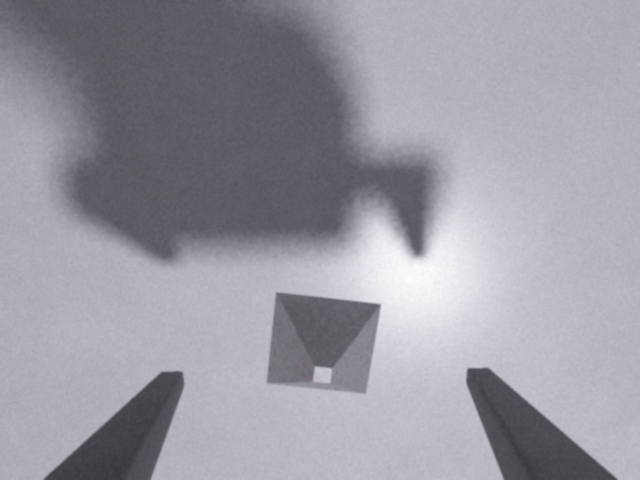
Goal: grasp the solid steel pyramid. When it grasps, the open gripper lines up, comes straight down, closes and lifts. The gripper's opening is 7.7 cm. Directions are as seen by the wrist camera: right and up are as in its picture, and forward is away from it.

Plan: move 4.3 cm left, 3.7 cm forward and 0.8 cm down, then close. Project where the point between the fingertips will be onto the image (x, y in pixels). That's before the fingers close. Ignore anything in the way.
(198, 371)

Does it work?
No.

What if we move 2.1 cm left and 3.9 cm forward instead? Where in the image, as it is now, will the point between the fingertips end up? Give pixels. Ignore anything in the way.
(262, 348)
